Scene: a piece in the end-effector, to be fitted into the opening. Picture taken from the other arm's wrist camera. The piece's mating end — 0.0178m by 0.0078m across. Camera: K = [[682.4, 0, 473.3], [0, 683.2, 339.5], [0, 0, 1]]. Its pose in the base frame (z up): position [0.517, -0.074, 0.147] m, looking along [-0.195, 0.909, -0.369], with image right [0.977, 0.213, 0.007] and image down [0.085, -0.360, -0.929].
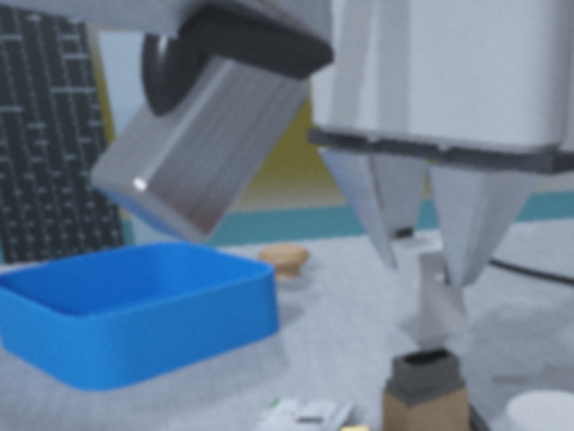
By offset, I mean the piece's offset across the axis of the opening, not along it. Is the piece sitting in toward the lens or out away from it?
out
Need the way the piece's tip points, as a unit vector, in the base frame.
[-0.01, 0.00, -1.00]
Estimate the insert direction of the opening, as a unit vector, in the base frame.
[-0.06, 0.05, -1.00]
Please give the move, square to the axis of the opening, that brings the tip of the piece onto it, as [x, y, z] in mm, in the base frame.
[-0.3, -5.9, -0.3]
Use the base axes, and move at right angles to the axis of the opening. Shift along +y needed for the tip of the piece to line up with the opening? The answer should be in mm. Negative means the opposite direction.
-5.9
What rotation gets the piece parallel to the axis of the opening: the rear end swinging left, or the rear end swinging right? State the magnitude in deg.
2 degrees right
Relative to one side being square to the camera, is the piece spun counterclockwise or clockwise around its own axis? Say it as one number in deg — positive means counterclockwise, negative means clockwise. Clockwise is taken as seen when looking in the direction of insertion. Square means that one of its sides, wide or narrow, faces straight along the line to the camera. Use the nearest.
32
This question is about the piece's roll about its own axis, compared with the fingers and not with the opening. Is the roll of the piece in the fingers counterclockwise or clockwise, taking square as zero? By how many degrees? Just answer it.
16 degrees clockwise
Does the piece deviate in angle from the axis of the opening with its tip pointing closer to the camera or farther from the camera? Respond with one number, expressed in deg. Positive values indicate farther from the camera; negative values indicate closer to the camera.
-4
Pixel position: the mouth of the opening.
[426, 356]
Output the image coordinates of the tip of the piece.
[431, 347]
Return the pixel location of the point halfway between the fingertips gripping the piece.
[428, 276]
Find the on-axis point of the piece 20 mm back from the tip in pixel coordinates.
[431, 300]
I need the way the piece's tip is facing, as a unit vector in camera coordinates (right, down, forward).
[-0.02, 0.93, 0.37]
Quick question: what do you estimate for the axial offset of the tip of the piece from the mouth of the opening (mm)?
1.1
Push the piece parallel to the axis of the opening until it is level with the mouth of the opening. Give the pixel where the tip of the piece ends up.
[431, 350]
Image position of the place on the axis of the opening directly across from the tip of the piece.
[426, 353]
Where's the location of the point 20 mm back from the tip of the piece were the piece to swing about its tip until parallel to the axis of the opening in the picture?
[432, 301]
